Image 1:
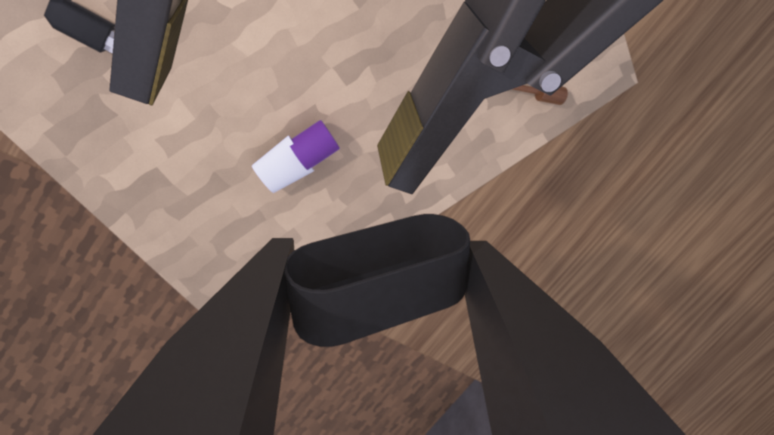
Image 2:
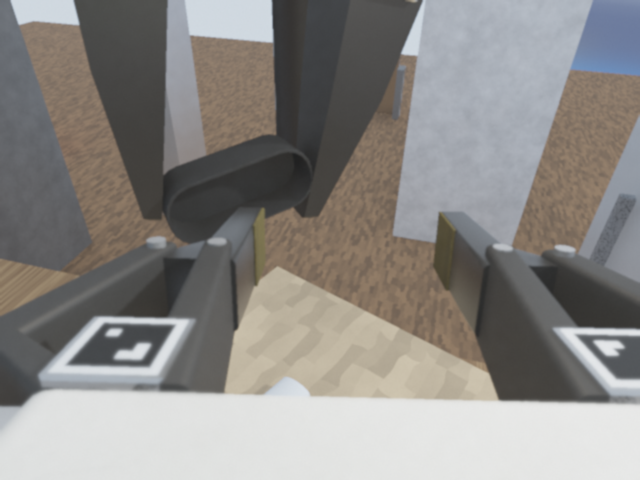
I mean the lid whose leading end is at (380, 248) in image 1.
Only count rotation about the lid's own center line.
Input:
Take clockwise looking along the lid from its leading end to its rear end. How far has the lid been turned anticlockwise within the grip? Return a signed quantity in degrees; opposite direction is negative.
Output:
22
